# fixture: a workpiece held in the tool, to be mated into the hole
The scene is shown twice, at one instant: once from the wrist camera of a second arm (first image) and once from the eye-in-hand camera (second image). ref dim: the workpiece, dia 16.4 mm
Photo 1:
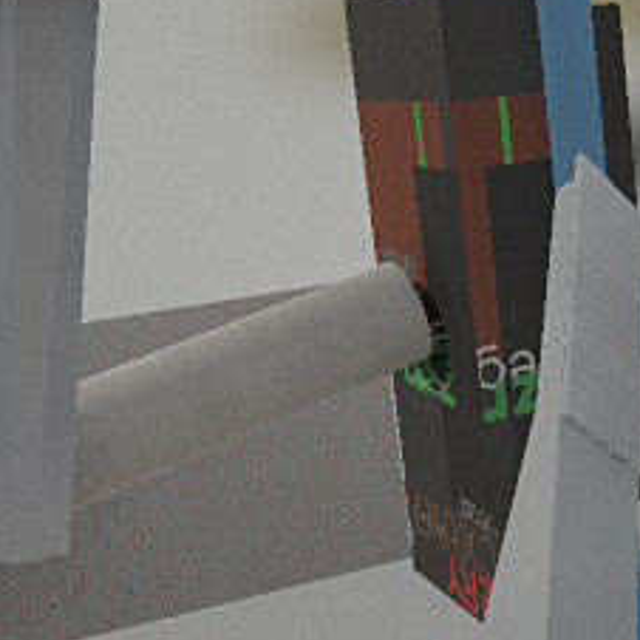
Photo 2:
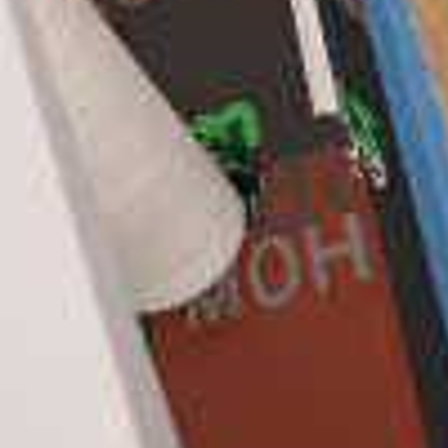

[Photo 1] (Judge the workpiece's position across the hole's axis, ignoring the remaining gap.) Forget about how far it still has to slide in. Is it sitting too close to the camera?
Yes
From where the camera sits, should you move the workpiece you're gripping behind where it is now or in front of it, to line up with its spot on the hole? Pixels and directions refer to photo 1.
Behind
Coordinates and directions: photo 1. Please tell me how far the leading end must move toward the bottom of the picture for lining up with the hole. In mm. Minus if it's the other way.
5
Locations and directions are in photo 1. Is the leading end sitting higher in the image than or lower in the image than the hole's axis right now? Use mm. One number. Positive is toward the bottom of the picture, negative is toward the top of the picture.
-5
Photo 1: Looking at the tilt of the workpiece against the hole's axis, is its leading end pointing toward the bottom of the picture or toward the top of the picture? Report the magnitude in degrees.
up, 10°
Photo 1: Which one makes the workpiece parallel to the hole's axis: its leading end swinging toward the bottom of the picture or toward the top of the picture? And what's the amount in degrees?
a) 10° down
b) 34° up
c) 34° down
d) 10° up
a
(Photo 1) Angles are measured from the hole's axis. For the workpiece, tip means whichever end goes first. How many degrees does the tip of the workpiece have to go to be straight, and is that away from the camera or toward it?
5°, away from the camera
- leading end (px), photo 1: (408, 309)
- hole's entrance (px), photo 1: (424, 341)
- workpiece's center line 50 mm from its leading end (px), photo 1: (84, 441)
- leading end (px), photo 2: (168, 240)
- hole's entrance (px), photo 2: (173, 202)
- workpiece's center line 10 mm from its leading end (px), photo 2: (112, 171)
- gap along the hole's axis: 2 mm
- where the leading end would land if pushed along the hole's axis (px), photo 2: (179, 250)
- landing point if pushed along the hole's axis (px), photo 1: (419, 307)
